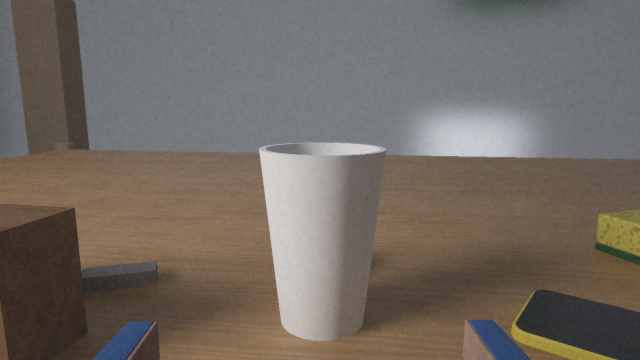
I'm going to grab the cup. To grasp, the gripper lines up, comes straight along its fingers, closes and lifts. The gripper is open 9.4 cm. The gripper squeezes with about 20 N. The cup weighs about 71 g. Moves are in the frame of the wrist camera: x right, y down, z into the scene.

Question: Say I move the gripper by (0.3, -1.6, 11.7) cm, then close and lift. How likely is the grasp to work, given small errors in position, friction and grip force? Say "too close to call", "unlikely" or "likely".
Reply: too close to call

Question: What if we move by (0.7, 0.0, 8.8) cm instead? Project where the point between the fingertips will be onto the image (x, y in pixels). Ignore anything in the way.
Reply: (329, 275)

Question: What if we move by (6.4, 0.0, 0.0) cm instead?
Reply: (519, 339)

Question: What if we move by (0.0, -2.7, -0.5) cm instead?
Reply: (312, 256)

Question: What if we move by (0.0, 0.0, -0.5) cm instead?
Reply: (312, 346)

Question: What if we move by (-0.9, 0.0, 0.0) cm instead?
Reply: (282, 339)

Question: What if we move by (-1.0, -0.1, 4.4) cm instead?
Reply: (290, 296)

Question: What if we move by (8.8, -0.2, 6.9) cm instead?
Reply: (502, 280)
